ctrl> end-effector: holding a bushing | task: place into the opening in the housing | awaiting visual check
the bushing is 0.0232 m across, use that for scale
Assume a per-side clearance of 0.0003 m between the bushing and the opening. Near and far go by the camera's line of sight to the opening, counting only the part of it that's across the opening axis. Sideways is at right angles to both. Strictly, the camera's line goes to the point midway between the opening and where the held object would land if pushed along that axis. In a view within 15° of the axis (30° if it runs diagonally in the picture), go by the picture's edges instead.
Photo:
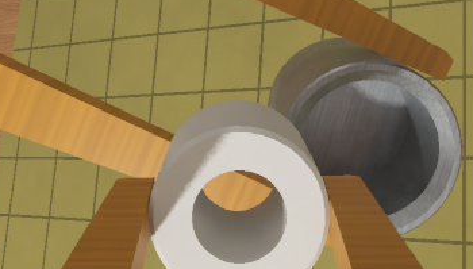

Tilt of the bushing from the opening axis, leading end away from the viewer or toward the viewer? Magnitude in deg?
away, 2 deg
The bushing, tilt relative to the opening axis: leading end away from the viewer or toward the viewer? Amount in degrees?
away, 2 deg
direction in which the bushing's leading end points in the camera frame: [0.00, -0.09, 1.00]
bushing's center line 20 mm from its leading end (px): [238, 208]
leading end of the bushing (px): [237, 173]
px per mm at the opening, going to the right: 6.1
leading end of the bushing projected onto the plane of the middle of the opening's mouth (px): [237, 161]
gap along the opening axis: 6.9 mm
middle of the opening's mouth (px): [370, 153]
